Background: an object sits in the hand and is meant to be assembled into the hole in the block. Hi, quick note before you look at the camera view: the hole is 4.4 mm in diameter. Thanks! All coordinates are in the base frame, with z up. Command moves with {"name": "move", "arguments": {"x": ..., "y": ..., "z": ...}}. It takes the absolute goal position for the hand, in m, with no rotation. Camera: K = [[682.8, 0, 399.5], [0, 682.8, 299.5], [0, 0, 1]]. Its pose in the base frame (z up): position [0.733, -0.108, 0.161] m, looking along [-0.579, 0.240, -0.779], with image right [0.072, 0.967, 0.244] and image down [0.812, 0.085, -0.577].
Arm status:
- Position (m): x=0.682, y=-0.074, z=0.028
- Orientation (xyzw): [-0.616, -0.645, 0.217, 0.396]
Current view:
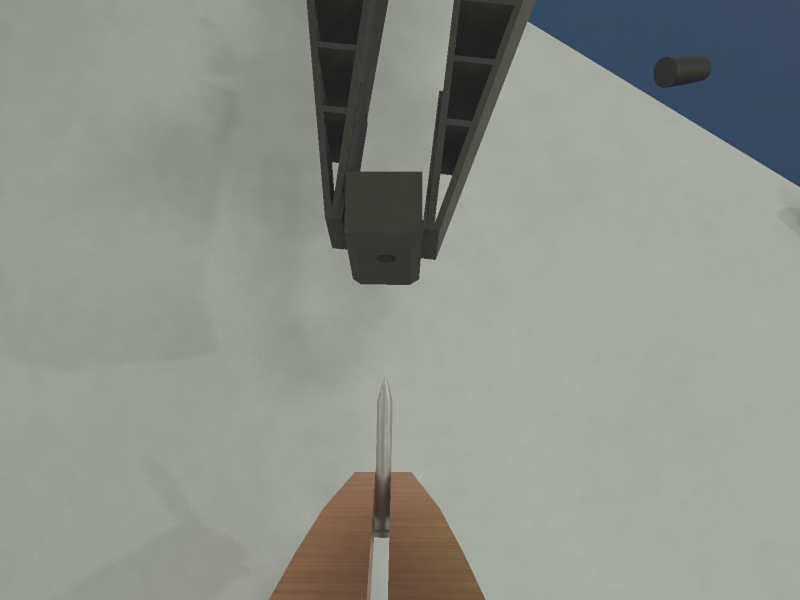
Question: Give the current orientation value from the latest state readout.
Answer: [-0.616, -0.645, 0.217, 0.396]
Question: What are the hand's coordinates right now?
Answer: x=0.682, y=-0.074, z=0.028
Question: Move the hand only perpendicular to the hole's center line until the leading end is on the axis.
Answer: {"name": "move", "arguments": {"x": 0.683, "y": -0.075, "z": 0.032}}
